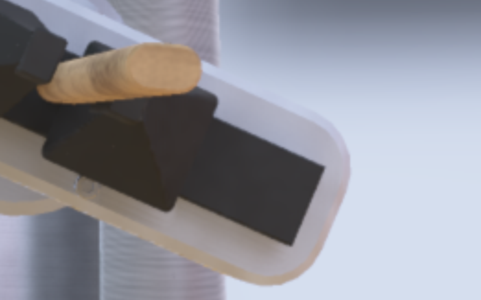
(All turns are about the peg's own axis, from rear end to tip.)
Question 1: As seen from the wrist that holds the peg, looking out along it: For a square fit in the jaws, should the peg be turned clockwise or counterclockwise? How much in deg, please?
19.1° counterclockwise
